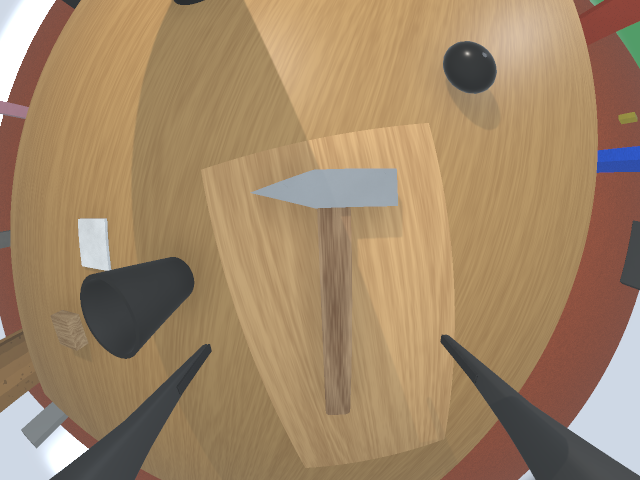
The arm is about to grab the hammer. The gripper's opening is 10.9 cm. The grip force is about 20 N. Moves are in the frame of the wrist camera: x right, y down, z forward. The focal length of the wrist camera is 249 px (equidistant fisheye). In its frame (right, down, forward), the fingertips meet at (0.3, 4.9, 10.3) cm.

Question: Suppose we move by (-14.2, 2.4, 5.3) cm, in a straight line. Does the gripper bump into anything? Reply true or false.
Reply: true
